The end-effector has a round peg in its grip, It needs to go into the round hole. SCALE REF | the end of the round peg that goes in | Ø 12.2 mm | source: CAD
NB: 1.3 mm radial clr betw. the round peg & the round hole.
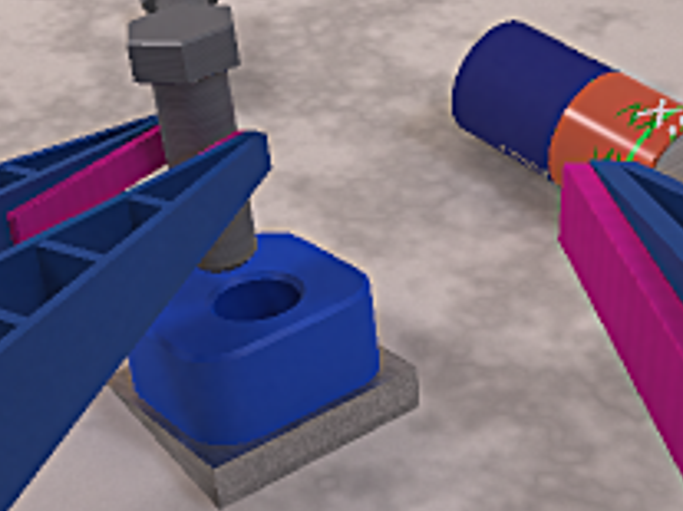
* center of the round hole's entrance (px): (255, 295)
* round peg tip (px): (223, 260)
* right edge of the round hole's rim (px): (298, 288)
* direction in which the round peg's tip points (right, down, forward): [0.15, 0.88, 0.44]
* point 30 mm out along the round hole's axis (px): (229, 132)
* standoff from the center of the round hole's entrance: 7.1 mm
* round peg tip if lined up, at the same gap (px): (249, 258)
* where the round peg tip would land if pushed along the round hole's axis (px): (229, 297)
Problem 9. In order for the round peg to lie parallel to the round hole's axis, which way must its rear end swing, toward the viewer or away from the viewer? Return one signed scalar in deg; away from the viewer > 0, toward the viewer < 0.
0.5
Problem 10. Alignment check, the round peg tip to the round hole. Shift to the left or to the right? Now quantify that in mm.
4.3 mm right
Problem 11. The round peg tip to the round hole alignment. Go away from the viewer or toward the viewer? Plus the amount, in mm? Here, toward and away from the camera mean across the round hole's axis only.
0.8 mm toward
